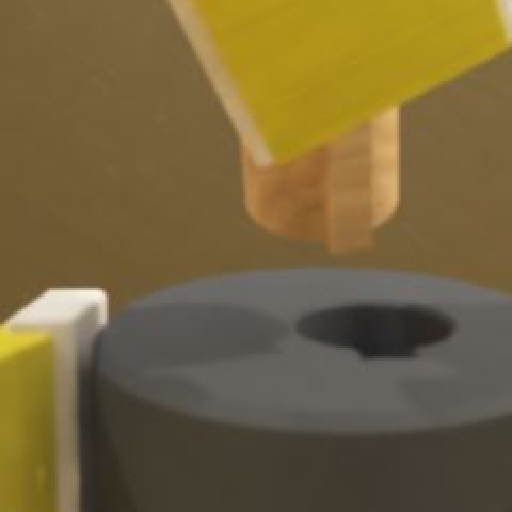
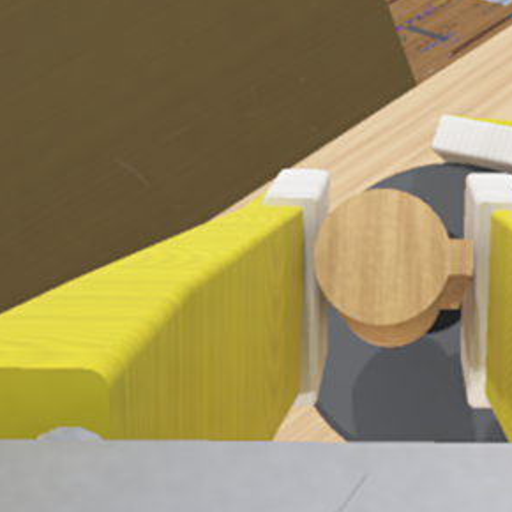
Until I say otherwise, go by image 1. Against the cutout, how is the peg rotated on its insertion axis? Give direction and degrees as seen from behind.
Anticlockwise 12°

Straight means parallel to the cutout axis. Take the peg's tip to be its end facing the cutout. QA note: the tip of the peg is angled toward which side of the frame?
Right

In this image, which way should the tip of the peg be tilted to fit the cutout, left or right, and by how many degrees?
Left, 3 degrees

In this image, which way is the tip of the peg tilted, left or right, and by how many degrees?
Right, 3 degrees

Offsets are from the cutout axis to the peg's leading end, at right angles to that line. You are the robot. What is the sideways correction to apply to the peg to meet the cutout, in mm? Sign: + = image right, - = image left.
+5.7 mm

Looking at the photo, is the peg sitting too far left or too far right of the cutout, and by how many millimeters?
Too far left, 5.7 mm

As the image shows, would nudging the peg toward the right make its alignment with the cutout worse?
No

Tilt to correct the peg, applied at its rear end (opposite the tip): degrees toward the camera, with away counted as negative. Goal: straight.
-20°

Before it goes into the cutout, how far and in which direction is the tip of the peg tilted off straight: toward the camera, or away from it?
20° away from the camera
